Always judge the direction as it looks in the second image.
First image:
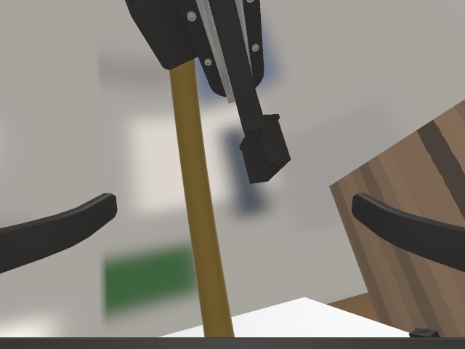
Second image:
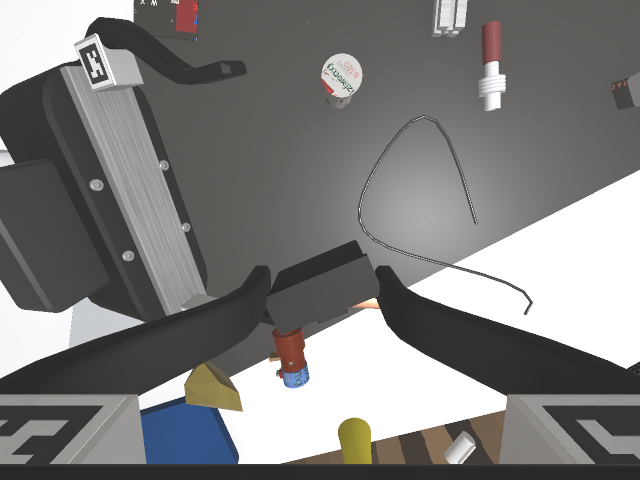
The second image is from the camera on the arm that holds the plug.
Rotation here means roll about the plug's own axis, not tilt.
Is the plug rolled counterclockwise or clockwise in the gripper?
counterclockwise
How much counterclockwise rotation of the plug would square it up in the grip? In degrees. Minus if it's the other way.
-23
